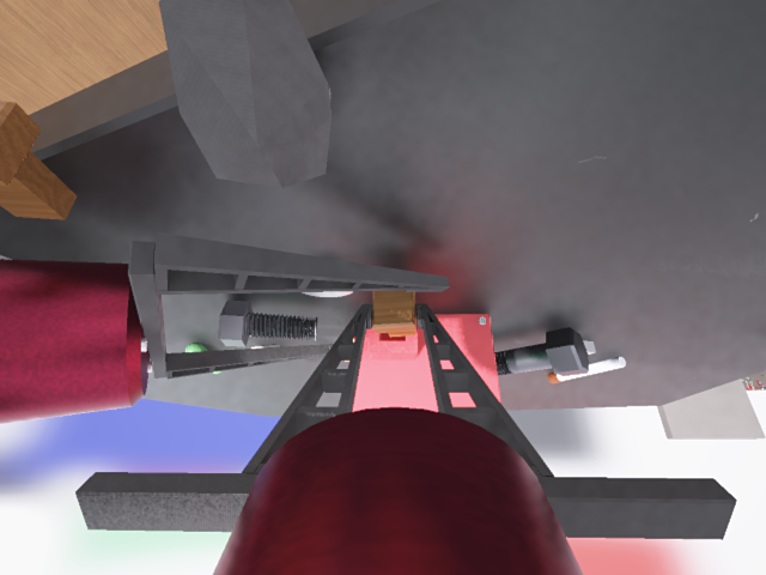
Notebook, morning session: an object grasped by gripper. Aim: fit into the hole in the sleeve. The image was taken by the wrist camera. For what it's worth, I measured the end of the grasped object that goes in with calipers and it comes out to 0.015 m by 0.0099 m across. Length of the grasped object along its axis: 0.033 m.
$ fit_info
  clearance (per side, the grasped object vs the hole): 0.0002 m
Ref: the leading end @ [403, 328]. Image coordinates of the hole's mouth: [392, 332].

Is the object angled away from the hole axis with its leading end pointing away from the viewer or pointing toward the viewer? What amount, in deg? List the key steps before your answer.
Leading end at [403, 328]
30 mm back along its center line: [393, 308]
If it were straight, that would be at [402, 309]
The difference has a component of 1.9 px away from the viewer
At about 1.84 px/mm, that's 1.9 / 1.84 = 1.0 mm
Its back end leans asin(1.0 / 30) = 2° that way, so its leading end points toward the viewer
So: toward, 2°
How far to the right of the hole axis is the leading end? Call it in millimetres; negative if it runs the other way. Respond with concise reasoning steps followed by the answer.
Leading end at [403, 328], hole at [392, 332]
Gap along the axis ≈ 6.5 mm
Pushed straight in, it lands at [403, 331]
Its miss has a component of 10.6 px to the right
Scale that way ≈ 1.67 px/mm
Offset = 10.6 / 1.67 = 6.3 mm
So: 6.3
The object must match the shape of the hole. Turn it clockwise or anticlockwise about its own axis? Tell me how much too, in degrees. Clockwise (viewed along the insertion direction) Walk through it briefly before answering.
Across its leading end, its midline runs from [391, 329] to [414, 327]
Matched to the hole, that would run from [391, 329] to [414, 327]
So it's rolled about 0°
So: 0°
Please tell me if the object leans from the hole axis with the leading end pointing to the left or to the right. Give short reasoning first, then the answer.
Leading end at [403, 328]
30 mm back along its center line: [393, 308]
If it were straight, that would be at [402, 309]
The difference has a component of 8.8 px to the left
At about 1.98 px/mm, that's 8.8 / 1.98 = 4.4 mm
Its back end leans asin(4.4 / 30) = 8° that way, so its leading end points to the right
So: right
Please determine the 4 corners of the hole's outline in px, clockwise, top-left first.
[379, 324], [405, 324], [405, 340], [379, 340]
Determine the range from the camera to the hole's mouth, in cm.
21.1 cm
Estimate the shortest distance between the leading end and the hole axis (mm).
6.3 mm
